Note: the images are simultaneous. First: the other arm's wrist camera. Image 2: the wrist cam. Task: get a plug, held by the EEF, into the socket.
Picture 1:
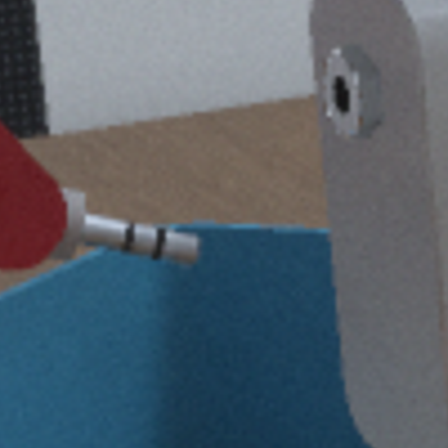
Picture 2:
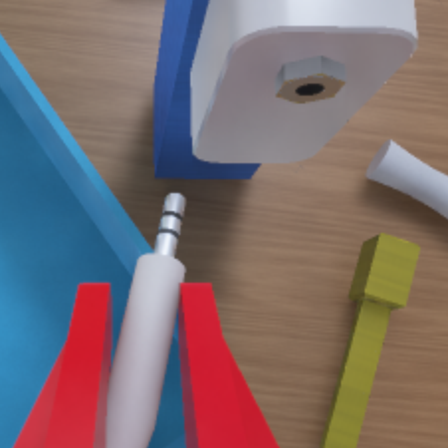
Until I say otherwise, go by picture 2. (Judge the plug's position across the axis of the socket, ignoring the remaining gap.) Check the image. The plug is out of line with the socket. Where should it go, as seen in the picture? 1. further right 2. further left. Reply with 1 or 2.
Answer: 1

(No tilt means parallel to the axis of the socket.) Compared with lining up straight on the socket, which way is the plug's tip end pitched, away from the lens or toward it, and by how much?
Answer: Away from the lens, 22°

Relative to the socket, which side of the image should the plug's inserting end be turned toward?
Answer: Left

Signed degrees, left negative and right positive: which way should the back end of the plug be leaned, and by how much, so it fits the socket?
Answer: +9°

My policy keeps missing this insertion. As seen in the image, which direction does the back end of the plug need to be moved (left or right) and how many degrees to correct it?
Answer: Right, 9 degrees

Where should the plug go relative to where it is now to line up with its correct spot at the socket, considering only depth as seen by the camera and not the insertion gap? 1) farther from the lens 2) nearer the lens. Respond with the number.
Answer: 2

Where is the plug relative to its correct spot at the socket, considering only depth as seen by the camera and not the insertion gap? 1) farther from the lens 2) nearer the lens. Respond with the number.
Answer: 1

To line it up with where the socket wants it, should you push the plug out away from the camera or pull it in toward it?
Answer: Pull in
